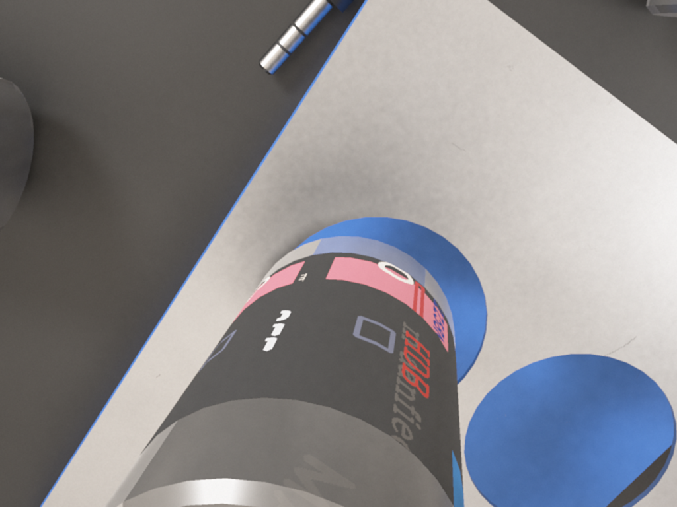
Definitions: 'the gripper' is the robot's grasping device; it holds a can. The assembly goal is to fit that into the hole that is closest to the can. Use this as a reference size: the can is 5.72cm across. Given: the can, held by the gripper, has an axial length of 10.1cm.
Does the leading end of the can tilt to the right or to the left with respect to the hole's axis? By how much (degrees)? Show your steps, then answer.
Leading end at [351, 330]
50 mm back along its center line: [320, 436]
If it were straight, that would be at [347, 439]
The difference has a component of 27.4 px to the left
At about 4.8 px/mm, that's 27.4 / 4.8 = 5.7 mm
Its rear end leans asin(5.7 / 50) = 7° that way, so its leading end points to the right
Answer: 7° right
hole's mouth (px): [375, 323]
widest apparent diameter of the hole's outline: 222 px
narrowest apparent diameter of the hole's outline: 199 px
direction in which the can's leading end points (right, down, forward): [0.15, -0.33, 0.93]
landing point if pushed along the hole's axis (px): [351, 321]
